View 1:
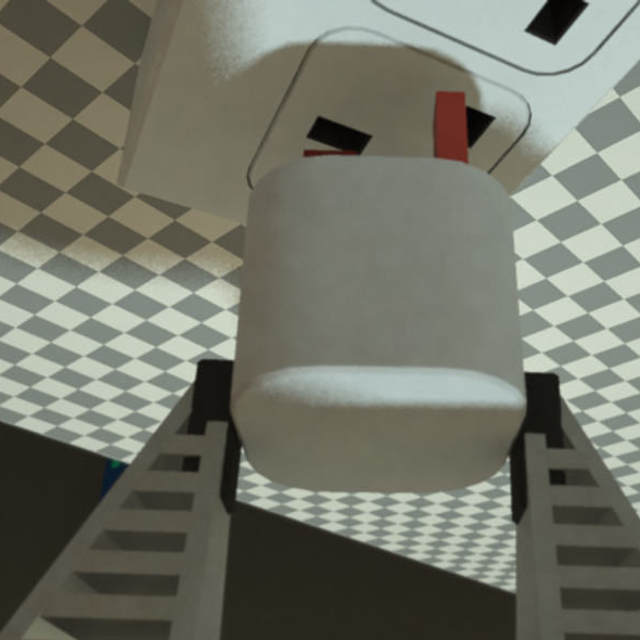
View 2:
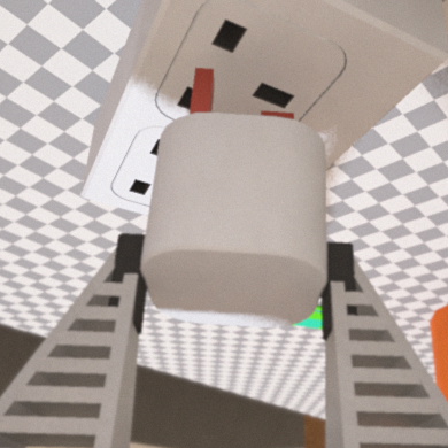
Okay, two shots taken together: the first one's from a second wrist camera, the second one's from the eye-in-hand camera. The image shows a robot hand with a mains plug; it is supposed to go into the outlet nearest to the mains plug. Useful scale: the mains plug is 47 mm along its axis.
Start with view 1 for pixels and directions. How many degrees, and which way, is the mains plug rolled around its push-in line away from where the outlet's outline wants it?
24° counterclockwise.
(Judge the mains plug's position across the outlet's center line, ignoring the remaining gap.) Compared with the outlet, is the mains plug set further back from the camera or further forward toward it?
Further forward
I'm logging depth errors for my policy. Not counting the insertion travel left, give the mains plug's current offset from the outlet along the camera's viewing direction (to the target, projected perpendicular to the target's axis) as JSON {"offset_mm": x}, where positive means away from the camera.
{"offset_mm": -4}
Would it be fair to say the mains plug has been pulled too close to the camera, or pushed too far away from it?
pulled
